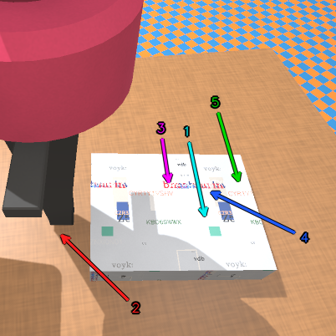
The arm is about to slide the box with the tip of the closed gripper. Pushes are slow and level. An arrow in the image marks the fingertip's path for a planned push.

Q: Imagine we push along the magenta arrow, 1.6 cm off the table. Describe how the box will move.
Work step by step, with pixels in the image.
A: The push goes from (162, 139) to (168, 181).
In the image, it goes mostly down.
The center of mass is at (171, 212).
The push's line passes through the center of mass.
Pushing down, through the center of mass, slides it with almost no turn.
Answer: It slides along with almost no turn.
